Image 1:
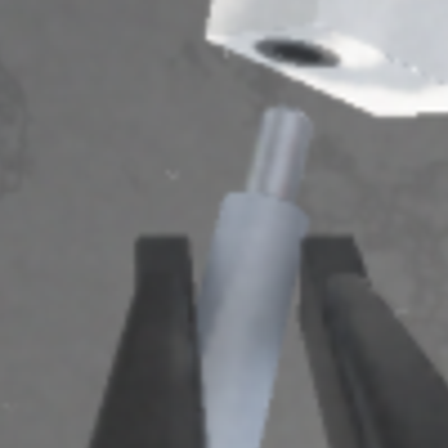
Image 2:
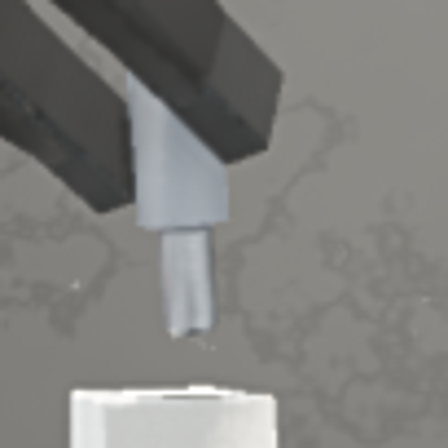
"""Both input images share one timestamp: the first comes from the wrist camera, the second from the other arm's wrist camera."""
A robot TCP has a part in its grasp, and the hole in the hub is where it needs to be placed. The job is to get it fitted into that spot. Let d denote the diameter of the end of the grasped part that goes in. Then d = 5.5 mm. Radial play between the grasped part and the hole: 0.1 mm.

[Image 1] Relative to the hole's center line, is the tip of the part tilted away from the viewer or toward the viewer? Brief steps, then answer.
If it were straight, the part would be seen about 76° from end-on
It's seen about 66° from end-on
Its back end leans 76 - 66 = 10° toward the viewer, so its tip points away from the viewer
=> away

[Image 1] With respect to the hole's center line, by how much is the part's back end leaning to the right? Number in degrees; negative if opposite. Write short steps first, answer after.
Tip at x=288, y=114
30 mm back along its center line: x=221, y=397
If it were straight, that would be at x=244, y=410
The difference has a component of 24.5 px to the left
At about 10.46 px/mm, that's 24.5 / 10.46 = 2.3 mm
Its back end leans asin(2.3 / 30) = 4° that way, so its tip points to the right
=> -4

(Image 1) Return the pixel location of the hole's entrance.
x=297, y=53

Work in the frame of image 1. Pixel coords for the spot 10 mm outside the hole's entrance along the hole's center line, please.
x=283, y=144

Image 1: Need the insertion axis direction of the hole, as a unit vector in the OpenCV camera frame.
[0.19, -0.91, 0.36]

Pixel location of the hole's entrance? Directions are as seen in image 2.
x=185, y=397

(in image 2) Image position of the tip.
x=192, y=332

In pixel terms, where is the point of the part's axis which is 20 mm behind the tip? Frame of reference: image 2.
x=177, y=129

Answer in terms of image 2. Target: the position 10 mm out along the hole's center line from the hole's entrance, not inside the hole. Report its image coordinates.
x=181, y=294

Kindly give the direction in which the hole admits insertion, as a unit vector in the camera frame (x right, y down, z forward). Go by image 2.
[0.03, 1.00, -0.08]

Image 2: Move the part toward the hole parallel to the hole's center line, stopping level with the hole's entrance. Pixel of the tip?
x=195, y=396

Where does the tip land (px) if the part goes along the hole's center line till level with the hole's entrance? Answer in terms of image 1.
x=297, y=58
